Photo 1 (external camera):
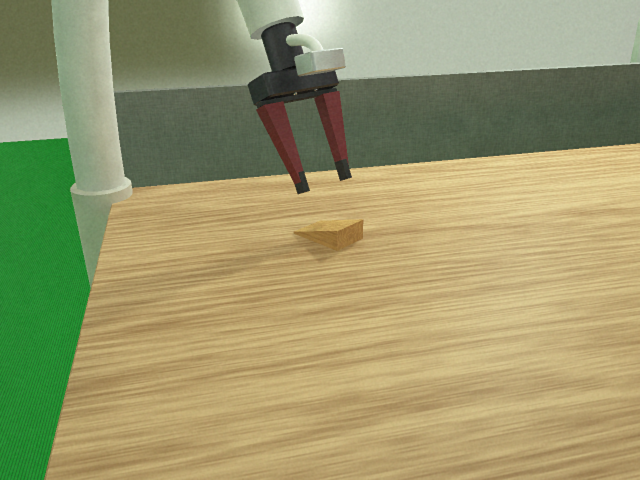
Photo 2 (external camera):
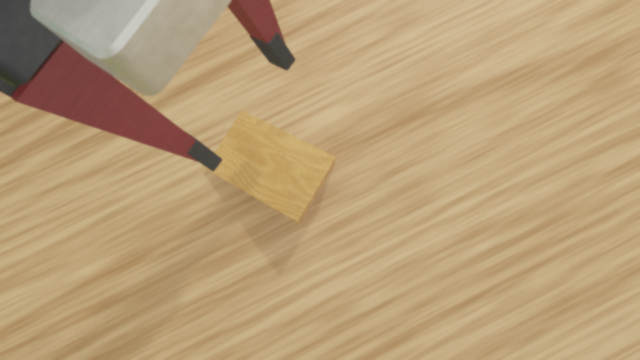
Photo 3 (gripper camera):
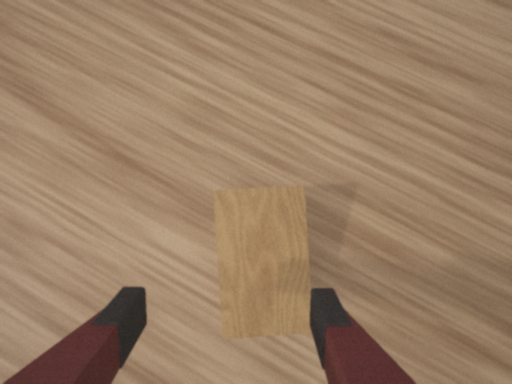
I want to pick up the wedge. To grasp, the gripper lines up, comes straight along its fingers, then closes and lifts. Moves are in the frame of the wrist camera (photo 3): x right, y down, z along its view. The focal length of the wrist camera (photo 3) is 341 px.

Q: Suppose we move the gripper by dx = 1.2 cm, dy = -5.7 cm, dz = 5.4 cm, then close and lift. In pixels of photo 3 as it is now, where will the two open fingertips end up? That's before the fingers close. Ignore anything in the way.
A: (198, 171) and (315, 172)

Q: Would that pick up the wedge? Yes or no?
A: No

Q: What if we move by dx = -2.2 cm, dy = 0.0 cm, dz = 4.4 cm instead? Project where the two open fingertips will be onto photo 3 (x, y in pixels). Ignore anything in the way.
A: (132, 278) and (255, 279)

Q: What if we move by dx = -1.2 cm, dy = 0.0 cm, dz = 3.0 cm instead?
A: (142, 285) and (276, 286)

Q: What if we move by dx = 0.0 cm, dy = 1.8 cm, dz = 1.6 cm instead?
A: (158, 334) and (304, 335)
